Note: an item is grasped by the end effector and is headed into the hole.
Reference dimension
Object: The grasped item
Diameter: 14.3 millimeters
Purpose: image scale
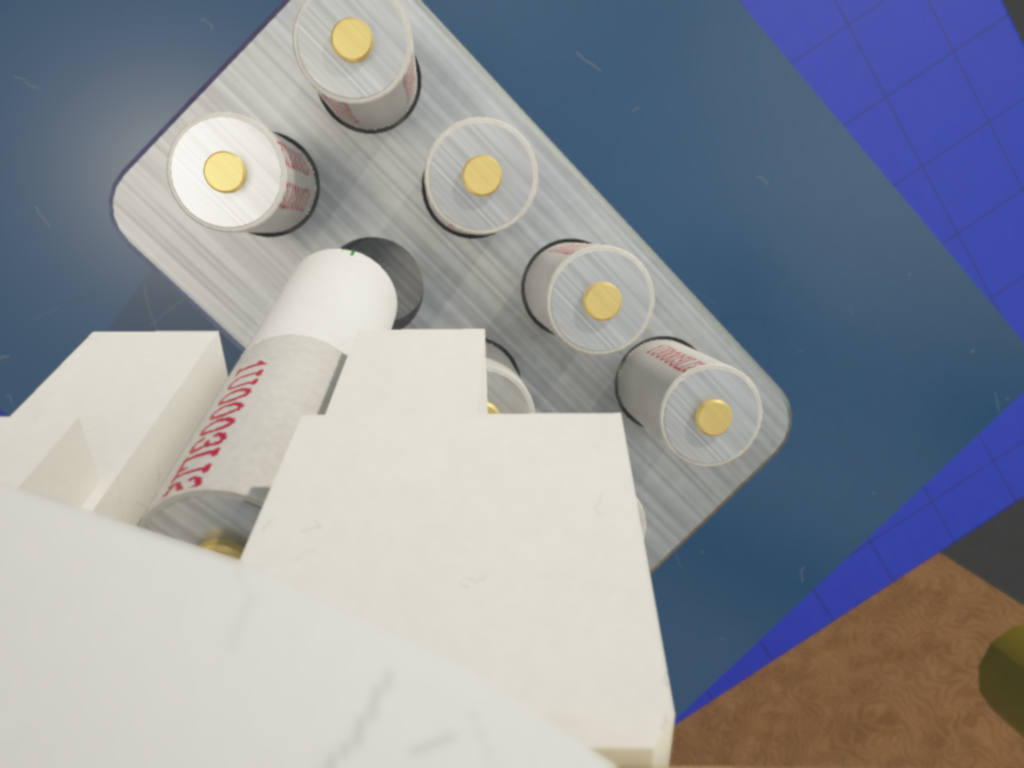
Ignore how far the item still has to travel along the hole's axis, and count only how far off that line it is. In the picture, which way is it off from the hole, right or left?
left
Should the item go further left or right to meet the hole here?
right
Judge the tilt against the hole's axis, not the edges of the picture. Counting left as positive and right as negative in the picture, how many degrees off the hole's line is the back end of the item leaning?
6°
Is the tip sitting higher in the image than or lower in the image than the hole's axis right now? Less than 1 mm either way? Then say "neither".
neither
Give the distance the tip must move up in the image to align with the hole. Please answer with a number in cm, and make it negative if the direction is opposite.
0.01
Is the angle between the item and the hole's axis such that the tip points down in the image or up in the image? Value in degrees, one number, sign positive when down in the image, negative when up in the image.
-20
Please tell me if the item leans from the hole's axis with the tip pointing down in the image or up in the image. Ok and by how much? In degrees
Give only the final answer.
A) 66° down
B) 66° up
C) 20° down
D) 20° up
D
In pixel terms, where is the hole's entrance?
[373, 287]
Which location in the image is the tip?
[342, 298]
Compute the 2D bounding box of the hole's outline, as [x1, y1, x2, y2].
[322, 237, 423, 337]
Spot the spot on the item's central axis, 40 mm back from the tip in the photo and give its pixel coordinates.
[259, 484]
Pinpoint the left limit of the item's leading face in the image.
[288, 297]
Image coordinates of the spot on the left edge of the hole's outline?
[322, 288]
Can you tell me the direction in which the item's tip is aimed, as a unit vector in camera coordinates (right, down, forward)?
[0.02, -0.51, 0.86]
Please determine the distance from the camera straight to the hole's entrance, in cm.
13.4 cm
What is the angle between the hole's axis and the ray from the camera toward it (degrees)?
5°
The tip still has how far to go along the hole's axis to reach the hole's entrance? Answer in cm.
Can't tell exactly from nearly end-on: probably 1.10 to 2.50 cm. A side view would help.
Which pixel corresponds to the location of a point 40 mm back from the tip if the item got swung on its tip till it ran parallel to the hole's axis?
[292, 335]
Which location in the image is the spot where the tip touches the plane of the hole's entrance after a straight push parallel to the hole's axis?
[357, 288]
